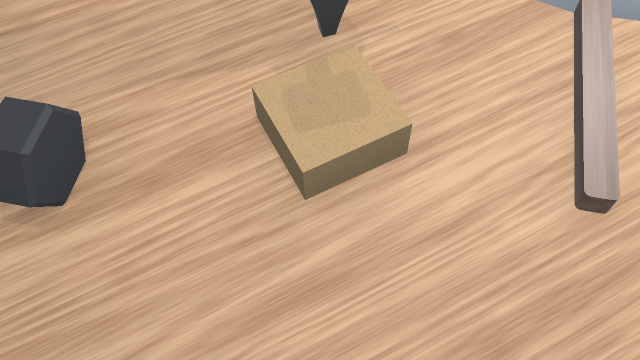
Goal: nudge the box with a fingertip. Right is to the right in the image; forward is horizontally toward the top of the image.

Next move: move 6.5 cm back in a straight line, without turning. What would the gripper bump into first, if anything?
The box
